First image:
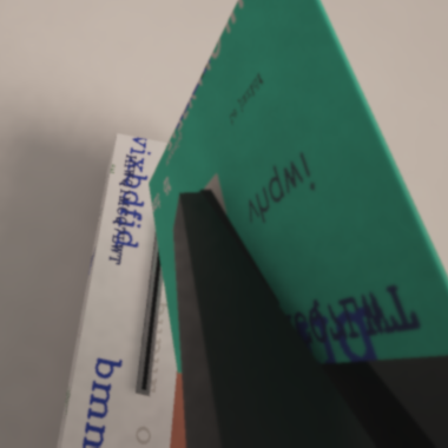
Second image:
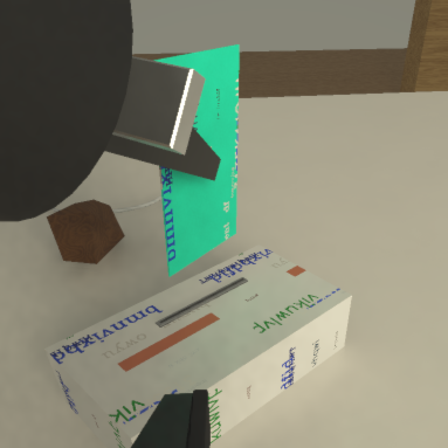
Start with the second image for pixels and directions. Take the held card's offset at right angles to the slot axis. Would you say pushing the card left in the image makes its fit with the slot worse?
No

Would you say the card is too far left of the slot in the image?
No

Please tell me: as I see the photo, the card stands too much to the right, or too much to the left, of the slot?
Too much to the right

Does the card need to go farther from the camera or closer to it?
Closer to the camera, by 5.7 mm.

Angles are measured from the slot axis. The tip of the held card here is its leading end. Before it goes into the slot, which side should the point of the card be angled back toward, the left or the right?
It should be angled back toward the right.

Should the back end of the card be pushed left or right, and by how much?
Left, 3.0°

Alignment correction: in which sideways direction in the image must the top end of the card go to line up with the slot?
Left

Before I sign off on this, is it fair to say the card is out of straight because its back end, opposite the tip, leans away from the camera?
Yes

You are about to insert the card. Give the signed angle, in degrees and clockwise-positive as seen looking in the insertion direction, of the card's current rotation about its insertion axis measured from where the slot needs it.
-14.6°
